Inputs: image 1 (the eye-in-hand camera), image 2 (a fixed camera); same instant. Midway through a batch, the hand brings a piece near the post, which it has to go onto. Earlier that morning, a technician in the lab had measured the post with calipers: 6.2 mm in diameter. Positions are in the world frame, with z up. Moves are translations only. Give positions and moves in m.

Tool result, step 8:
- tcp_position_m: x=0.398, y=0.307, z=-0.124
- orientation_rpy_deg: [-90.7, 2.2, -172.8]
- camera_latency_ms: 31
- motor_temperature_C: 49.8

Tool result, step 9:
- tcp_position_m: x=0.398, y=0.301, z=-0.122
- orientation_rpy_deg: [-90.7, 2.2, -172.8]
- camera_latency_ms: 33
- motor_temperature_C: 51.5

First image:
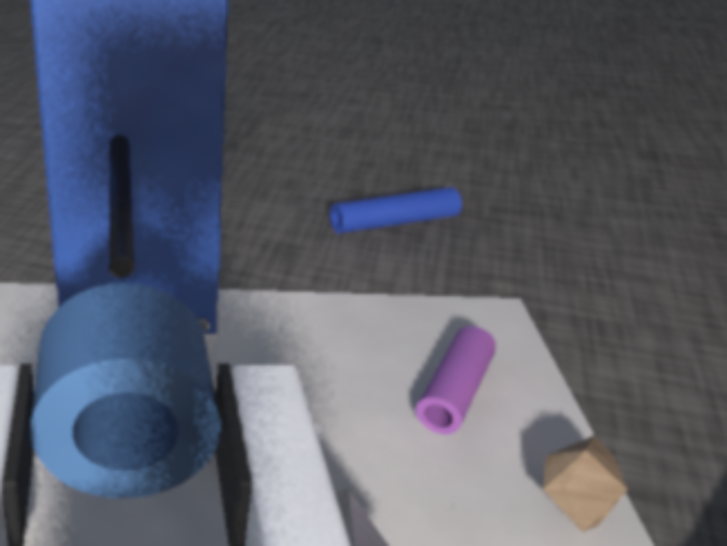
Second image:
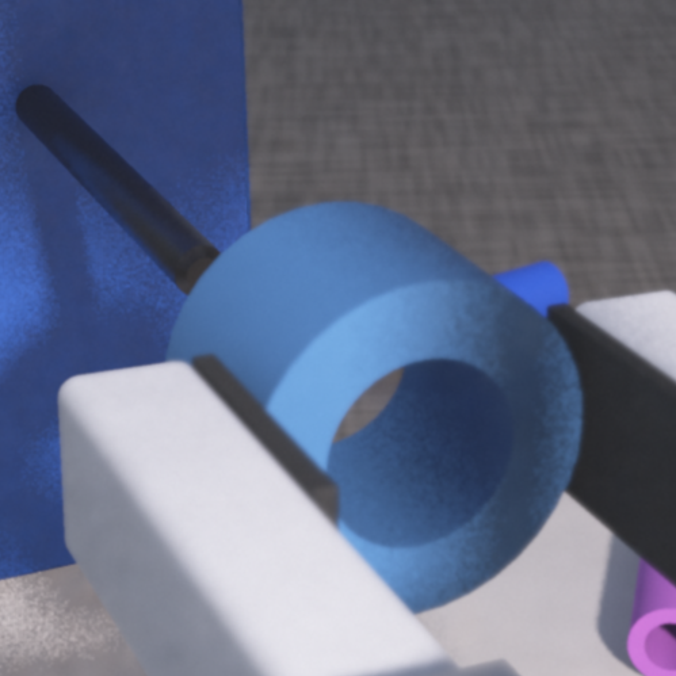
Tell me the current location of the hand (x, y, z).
x=0.398, y=0.301, z=-0.122
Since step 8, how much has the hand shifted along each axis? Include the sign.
x=0.000, y=-0.006, z=0.002
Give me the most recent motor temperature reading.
51.5 C
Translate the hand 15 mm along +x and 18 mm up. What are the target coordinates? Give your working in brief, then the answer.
Now at x=0.398, y=0.301, z=-0.122
Move by x=0.015, y=0.000, z=0.018
x: 0.398 + 0.015 = 0.413
y: 0.301 + 0.000 = 0.301
z: -0.122 + 0.018 = -0.104
Final answer: x=0.413, y=0.301, z=-0.104
